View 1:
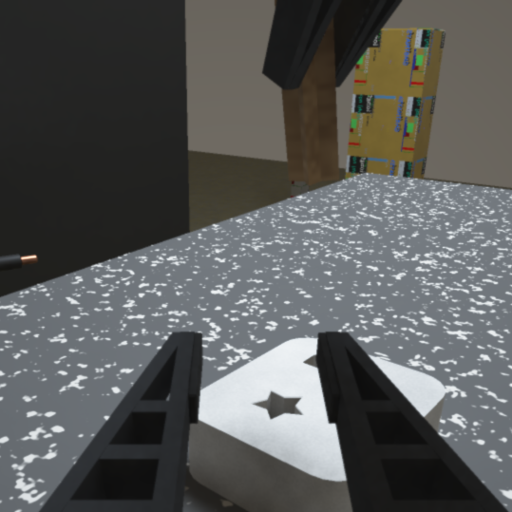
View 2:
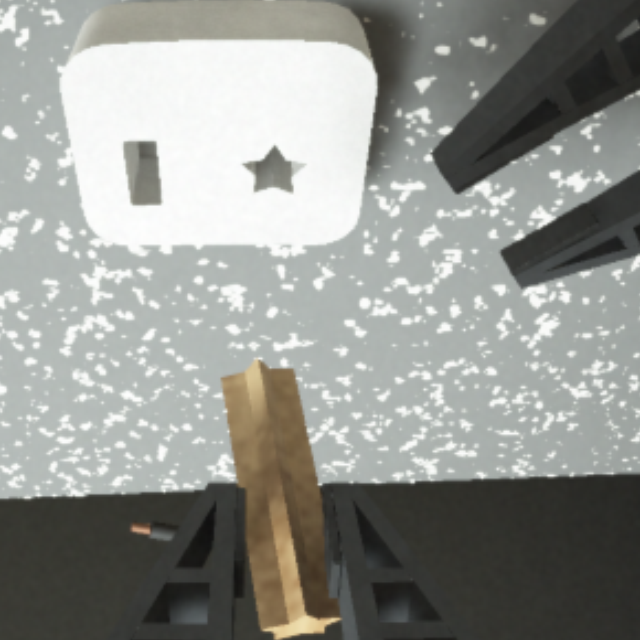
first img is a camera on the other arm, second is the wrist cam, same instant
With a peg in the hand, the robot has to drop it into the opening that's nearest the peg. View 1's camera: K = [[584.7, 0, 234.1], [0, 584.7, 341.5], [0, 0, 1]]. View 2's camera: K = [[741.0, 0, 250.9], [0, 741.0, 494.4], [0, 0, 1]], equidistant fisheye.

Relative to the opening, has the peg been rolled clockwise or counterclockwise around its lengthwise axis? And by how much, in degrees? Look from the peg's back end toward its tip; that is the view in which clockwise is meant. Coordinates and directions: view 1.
0 degrees
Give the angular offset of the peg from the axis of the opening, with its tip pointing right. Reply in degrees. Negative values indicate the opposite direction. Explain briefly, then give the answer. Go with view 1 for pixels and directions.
Tip at (315, 177)
20 mm back along its center line: (311, 101)
If it were straight, that would be at (321, 99)
The difference has a component of 10.1 px left
At about 3.86 px/mm, that's 10.1 / 3.86 = 2.6 mm
Its back end leans asin(2.6 / 20) = 7° that way, so its tip points right
Final answer: 7
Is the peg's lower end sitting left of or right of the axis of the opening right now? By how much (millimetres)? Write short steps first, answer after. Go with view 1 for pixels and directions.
Tip at (315, 177), opening at (279, 404)
Gap along the axis ≈ 73.1 mm
Pushed straight in, it lands at (299, 403)
Its miss has a component of 19.7 px right
Scale that way ≈ 3.04 px/mm
Offset = 19.7 / 3.04 = 6.5 mm
Final answer: 6.5 mm right
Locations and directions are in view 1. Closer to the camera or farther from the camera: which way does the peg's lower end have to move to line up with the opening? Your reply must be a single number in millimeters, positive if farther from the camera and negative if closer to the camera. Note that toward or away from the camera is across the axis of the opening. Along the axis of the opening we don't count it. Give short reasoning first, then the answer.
View 1: tip at (315, 177), opening at (279, 404)
View 2: tip at (257, 379), opening at (274, 172)
Let g be the gap along the axis, d the offset away from view 1's camera, and s the offset to the right in view 1
s ≈ 6.5 mm
In view 1 it looks 62.9 mm out along the axis: 0.85 g + 0.53 d - 0.01 s = 62.9
In view 2 it looks -4.6 mm across the axis (right is positive): -0.87 d - 0.49 s = -4.6
Solving: g = 73.1 mm, d = 1.6 mm
Final answer: -1.6
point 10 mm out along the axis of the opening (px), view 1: (281, 378)
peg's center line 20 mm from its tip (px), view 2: (274, 470)
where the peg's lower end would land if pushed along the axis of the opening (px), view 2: (255, 158)
